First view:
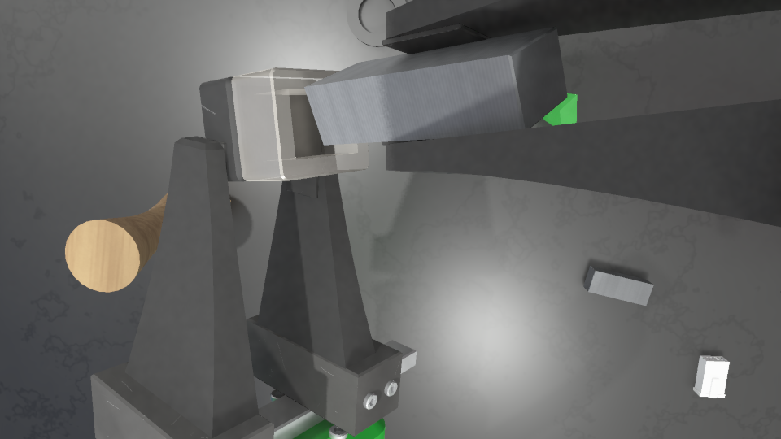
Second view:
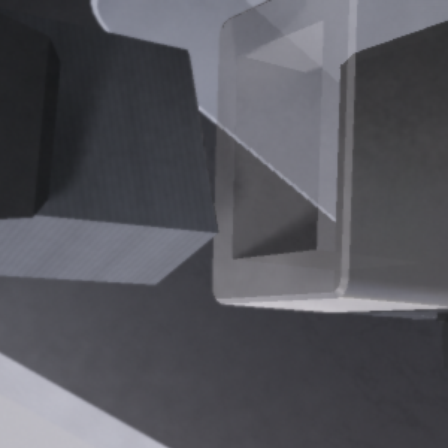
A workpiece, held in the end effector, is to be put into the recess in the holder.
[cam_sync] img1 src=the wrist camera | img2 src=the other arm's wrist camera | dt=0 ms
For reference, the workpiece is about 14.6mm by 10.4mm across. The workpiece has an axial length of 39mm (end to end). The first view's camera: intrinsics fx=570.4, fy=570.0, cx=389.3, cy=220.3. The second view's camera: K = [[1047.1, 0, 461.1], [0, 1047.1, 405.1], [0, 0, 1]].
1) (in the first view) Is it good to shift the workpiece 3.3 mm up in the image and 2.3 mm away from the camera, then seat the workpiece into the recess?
No. That move goes the wrong way. Turn the workpiece 18° clockwise, as seen from its back end. Shift the workpiece 3.3 mm down in the image and 2.3 mm away from the camera. Then push it straight in.
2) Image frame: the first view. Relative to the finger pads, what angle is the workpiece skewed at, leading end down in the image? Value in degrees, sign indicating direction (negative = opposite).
-1
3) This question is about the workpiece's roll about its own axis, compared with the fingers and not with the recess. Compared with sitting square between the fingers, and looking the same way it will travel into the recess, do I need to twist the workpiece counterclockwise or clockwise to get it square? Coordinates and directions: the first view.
clockwise
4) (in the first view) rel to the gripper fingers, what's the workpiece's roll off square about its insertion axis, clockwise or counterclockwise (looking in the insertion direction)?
counterclockwise
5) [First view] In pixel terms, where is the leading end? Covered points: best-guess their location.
(340, 102)
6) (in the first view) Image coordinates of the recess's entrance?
(325, 122)
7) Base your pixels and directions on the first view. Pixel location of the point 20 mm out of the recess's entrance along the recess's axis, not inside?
(408, 114)
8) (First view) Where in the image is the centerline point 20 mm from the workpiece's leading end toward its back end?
(430, 91)
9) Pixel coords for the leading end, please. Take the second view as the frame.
(174, 171)
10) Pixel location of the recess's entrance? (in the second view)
(275, 147)
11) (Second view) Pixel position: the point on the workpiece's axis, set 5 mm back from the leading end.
(111, 162)
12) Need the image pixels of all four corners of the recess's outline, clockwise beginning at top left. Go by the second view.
(237, 55), (323, 20), (316, 249), (231, 259)
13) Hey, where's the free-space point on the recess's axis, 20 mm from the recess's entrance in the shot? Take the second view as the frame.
(12, 96)
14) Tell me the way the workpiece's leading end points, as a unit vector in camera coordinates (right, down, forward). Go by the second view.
[0.74, -0.02, 0.67]
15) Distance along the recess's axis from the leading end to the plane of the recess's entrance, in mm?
6.9 mm
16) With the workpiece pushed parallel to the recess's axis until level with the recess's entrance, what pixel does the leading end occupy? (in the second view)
(253, 184)
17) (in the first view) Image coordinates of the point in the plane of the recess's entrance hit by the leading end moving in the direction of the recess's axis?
(314, 106)
